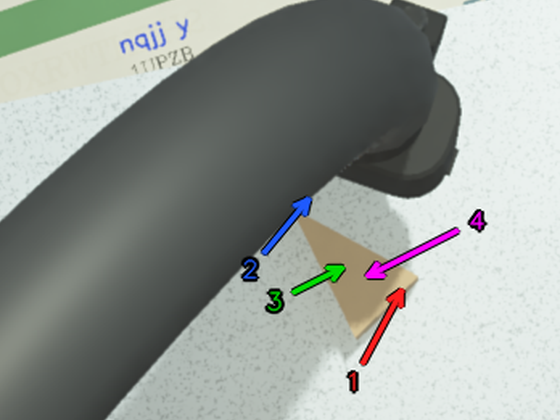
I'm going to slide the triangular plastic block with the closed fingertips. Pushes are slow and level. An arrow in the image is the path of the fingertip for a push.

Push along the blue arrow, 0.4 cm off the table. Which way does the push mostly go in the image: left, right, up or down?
up

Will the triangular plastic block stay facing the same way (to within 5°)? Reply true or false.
false
